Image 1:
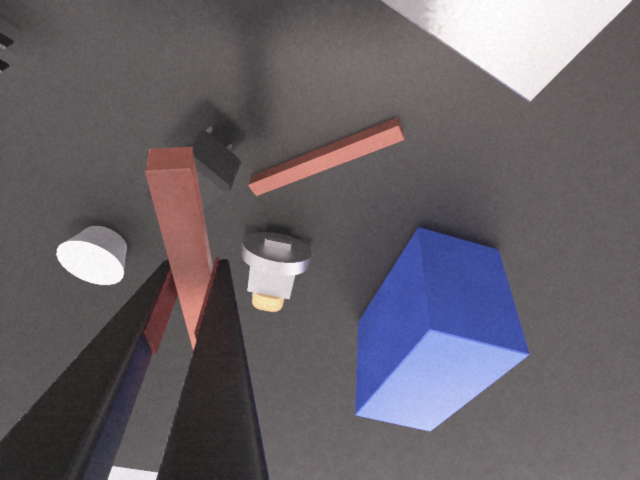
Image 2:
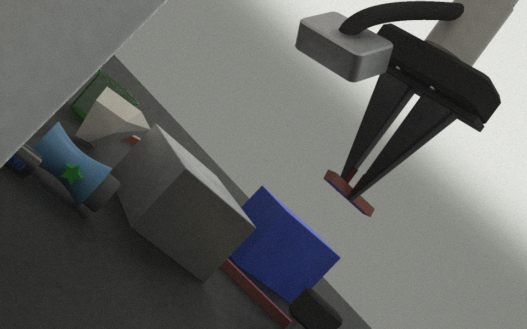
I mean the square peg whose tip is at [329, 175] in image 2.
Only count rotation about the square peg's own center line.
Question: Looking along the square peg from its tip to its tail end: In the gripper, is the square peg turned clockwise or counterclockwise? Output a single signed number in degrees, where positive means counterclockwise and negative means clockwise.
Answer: 11
